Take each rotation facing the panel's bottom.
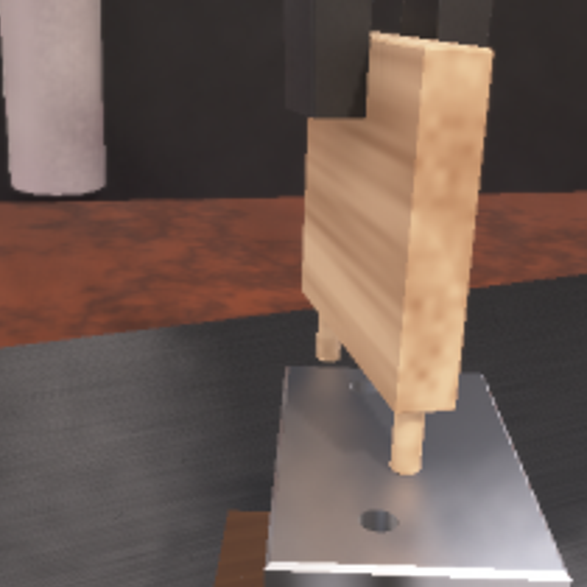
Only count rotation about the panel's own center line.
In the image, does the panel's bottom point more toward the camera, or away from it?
away
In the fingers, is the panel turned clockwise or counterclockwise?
counterclockwise
